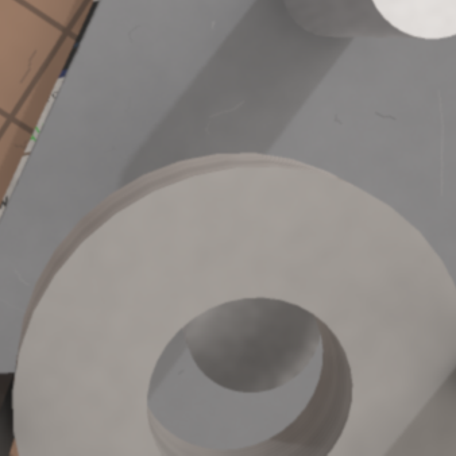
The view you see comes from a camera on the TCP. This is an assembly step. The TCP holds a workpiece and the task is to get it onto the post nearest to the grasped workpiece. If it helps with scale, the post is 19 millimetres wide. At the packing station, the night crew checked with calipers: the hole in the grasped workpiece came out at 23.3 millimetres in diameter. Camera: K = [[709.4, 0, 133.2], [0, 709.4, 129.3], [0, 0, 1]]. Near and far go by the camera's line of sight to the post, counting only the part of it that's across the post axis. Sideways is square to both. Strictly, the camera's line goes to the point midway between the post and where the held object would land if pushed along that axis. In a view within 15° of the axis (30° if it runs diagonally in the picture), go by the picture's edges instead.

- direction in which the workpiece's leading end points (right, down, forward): [-0.11, -0.13, 0.99]
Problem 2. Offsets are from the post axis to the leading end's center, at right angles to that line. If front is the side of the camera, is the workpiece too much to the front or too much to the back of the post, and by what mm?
Too much to the front, 2.7 mm.
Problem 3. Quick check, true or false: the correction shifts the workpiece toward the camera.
False
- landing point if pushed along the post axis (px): [215, 326]
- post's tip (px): [254, 327]
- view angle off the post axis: 27°
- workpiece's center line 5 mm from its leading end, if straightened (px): [240, 381]
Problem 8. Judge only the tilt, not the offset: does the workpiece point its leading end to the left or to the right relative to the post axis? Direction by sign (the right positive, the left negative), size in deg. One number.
-2
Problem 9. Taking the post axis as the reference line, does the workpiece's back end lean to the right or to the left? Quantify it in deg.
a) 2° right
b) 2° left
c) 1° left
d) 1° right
a
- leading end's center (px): [231, 361]
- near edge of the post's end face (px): [224, 269]
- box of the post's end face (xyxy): [186, 261, 321, 392]
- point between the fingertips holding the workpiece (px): [241, 379]
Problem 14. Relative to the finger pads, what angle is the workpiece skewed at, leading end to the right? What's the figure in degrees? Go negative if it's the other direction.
-7
